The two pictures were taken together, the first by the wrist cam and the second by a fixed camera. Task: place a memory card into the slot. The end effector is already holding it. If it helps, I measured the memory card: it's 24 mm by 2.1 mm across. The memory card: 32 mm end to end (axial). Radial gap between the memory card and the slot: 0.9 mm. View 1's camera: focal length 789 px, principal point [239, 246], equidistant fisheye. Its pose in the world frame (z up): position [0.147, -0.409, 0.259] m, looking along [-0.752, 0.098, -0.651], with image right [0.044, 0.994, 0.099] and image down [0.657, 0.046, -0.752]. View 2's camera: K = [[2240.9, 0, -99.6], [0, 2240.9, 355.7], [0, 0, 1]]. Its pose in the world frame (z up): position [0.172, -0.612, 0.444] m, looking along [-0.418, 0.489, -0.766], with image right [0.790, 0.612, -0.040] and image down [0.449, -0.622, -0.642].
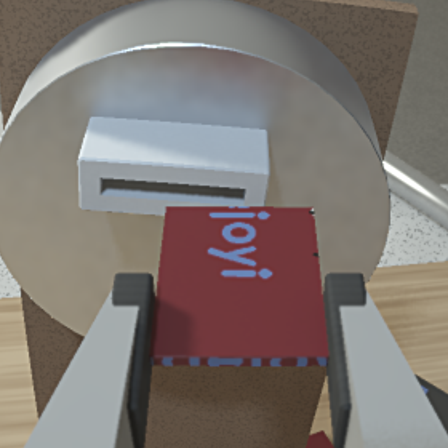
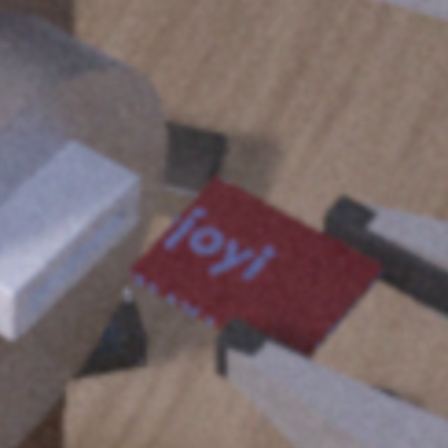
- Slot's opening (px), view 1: [172, 191]
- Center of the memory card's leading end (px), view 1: [239, 210]
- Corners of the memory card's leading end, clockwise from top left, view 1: [165, 205], [313, 206], [312, 216], [166, 215]
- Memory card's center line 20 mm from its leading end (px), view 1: [239, 298]
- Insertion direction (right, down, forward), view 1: [0.00, -0.65, 0.76]
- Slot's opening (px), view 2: [77, 258]
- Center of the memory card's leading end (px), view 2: [172, 225]
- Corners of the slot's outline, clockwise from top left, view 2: [28, 297], [126, 204], [125, 221], [28, 313]
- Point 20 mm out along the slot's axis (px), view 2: [178, 316]
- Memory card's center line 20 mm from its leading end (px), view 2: [276, 283]
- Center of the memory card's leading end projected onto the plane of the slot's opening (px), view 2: [121, 197]
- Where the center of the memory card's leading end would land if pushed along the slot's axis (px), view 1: [239, 174]

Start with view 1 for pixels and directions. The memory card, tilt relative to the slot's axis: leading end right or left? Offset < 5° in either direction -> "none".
none

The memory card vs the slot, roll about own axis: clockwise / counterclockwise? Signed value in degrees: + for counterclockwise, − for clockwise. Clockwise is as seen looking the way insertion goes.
5.7

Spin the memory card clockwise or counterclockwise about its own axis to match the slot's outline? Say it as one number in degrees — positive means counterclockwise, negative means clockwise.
-5.7

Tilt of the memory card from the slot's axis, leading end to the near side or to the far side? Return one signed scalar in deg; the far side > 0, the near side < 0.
-0.8

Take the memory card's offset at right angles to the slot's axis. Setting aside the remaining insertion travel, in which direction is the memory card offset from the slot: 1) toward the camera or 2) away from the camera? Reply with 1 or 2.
1
